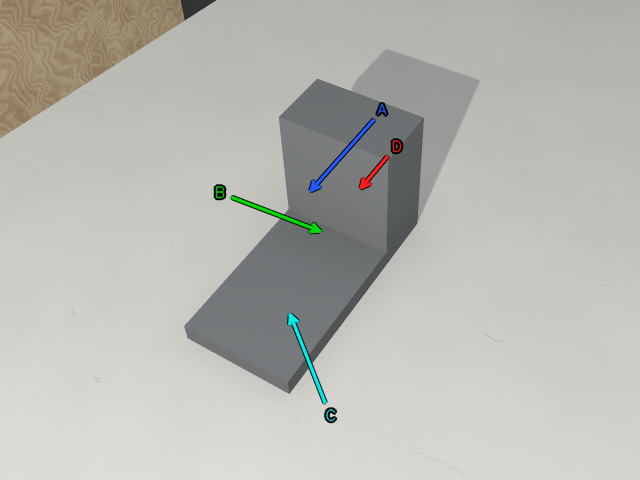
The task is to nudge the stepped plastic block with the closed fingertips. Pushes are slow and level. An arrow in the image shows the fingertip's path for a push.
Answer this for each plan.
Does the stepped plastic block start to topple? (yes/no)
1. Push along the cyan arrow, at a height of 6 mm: no
